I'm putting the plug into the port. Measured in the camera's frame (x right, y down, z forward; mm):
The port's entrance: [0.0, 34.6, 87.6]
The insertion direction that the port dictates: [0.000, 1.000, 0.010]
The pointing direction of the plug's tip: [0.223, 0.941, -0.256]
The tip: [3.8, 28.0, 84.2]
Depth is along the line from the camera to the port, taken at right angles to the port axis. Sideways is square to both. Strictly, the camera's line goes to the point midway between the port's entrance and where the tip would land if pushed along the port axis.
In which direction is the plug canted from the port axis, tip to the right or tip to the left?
right
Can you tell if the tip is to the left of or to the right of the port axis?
right
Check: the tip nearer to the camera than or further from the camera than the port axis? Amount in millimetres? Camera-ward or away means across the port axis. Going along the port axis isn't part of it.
nearer, 3.2 mm
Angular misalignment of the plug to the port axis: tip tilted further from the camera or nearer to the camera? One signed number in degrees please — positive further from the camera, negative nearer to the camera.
-15.5
